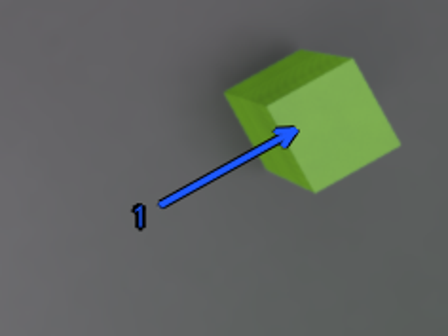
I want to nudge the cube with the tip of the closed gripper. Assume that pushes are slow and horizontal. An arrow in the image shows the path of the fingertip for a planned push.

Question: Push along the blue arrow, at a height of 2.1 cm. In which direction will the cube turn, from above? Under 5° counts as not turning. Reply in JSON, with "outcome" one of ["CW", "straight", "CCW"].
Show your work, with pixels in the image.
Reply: The push goes from (161, 204) to (293, 130).
In the image, it goes mostly right.
The center of mass is at (307, 117). Projected to the push's height, it's at (314, 119).
The push's line passes through the center of mass.
Pushing right, through the center of mass, slides it with almost no turn.
Answer: {"outcome": "straight"}
